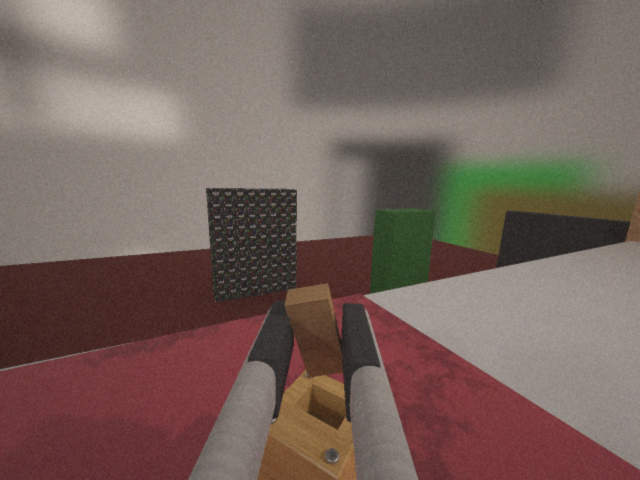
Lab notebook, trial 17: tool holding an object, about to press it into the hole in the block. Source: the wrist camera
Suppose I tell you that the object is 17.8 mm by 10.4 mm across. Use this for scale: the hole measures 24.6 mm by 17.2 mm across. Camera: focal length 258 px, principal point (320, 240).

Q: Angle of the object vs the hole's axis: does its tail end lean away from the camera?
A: no
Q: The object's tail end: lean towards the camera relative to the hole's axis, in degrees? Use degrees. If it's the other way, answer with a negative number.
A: 13
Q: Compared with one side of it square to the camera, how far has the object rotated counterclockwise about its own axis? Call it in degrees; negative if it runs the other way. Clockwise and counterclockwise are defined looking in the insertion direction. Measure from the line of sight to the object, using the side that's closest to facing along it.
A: -13
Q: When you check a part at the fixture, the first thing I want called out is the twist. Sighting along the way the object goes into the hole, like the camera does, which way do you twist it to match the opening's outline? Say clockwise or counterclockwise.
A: clockwise
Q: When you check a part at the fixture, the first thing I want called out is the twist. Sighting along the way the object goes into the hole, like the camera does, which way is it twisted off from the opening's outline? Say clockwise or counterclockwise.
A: counterclockwise
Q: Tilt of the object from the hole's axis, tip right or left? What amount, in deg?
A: 13° right
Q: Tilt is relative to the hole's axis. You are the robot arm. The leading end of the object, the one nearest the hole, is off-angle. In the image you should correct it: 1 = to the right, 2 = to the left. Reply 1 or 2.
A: 2
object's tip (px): (327, 365)
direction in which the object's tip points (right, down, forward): [0.21, 0.89, 0.41]
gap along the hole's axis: 22.5 mm
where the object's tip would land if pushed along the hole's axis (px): (325, 404)
